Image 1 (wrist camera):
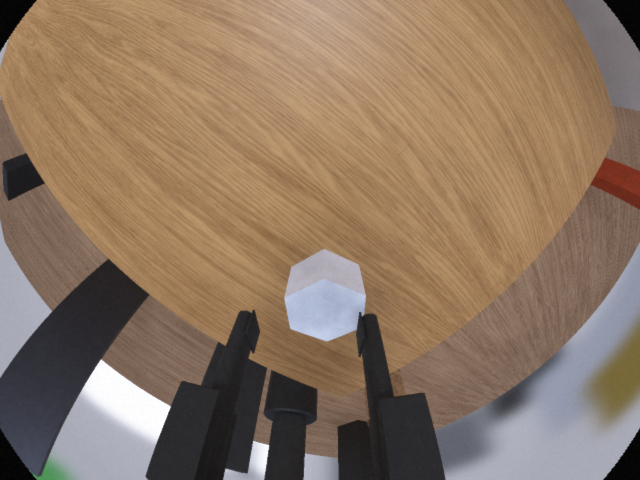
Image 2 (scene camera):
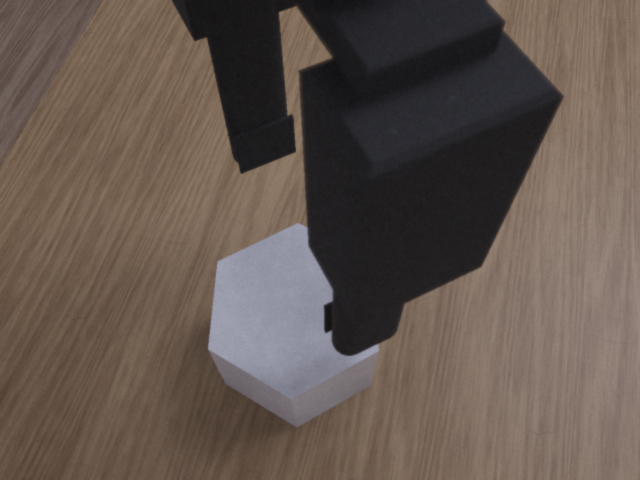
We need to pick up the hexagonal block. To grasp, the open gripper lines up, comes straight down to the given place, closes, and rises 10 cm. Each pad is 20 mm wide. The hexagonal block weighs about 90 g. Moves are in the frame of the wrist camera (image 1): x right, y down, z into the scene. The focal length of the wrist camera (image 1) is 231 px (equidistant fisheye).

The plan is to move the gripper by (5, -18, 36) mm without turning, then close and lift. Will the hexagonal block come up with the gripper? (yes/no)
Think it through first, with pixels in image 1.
Open fingertips: (274, 283) and (357, 284)
Their height above the table: 18 mm
Way in: a finger hits the hexagonal block at (362, 294).
Answer: no

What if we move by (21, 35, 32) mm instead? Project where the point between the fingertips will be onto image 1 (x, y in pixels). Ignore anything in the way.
(336, 350)

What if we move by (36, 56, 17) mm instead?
(357, 379)

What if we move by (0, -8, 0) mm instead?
(306, 311)

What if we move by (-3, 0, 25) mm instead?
(304, 311)
